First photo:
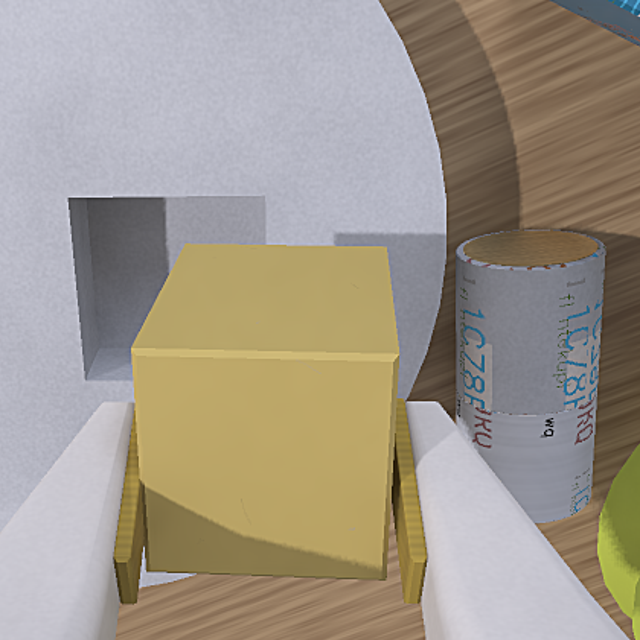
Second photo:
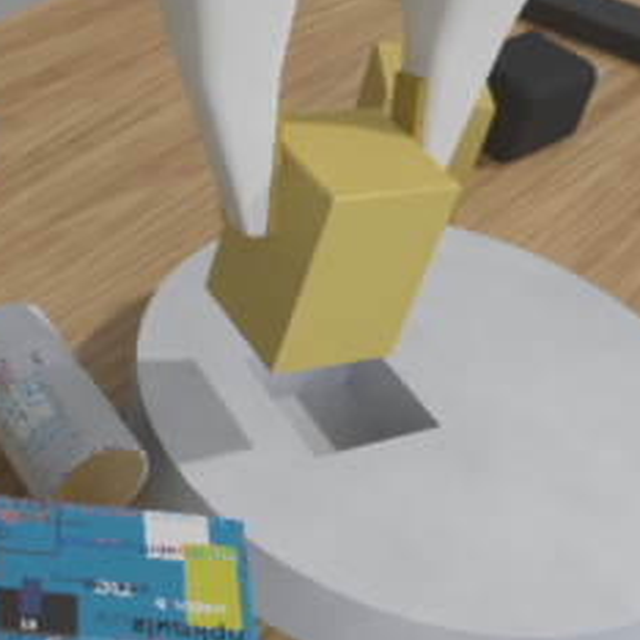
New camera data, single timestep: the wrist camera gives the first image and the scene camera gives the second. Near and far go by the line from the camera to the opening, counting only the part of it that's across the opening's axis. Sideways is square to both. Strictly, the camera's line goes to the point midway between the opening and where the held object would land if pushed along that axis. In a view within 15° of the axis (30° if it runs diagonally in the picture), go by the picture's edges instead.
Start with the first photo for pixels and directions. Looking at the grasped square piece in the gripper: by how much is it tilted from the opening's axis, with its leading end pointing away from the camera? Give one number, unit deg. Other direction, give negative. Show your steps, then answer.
Leading end at x=285, y=338
30 mm back along its center line: x=272, y=421
If it were straight, that would be at x=288, y=418
The difference has a component of 5.2 px further from the camera
At about 7.23 px/mm, that's 5.2 / 7.23 = 0.7 mm
Its tail end leans asin(0.7 / 30) = 1° that way, so its leading end points nearer to the camera
Answer: -1
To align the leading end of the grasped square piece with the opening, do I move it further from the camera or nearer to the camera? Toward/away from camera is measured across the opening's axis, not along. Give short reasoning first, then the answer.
The first photo: leading end at x=285, y=338, opening at x=171, y=292
The second photo: leading end at x=294, y=322, opening at x=339, y=392
Let g be the gap along the axis, d the offset away from the first photo's camera, and s the offset to the right in the first photo
s ≈ 19.3 mm
In the first photo it looks 1.7 mm out along the axis: 0.31 g + 0.94 d - 0.16 s = 1.7
In the second photo it looks 11.0 mm out along the axis: 0.76 g + 0.53 d - 0.38 s = 11.0
Solving: g = 26.7 mm, d = -3.7 mm
Answer: further
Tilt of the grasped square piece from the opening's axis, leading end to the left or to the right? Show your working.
Leading end at x=285, y=338
30 mm back along its center line: x=272, y=421
If it were straight, that would be at x=288, y=418
The difference has a component of 15.4 px to the left
At about 7.9 px/mm, that's 15.4 / 7.9 = 1.9 mm
Its tail end leans asin(1.9 / 30) = 4° that way, so its leading end points to the right
Answer: right
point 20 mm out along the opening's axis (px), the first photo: x=160, y=329
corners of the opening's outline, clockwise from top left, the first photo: x=67, y=197, x=265, y=195, x=267, y=379, x=85, y=381
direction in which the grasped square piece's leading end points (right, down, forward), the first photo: [0.07, -0.45, 0.89]
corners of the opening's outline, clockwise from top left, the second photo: x=241, y=358, x=361, y=332, x=441, y=426, x=315, y=457
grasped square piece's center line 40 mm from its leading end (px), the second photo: x=351, y=166
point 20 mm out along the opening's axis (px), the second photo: x=362, y=327
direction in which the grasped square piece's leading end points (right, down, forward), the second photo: [-0.13, 0.76, 0.63]
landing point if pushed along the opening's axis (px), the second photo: x=268, y=411
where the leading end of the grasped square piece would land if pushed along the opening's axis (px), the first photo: x=283, y=286
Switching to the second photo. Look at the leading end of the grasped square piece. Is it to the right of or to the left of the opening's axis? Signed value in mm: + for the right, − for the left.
-13.9
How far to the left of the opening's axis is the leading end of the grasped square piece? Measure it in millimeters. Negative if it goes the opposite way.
+13.9
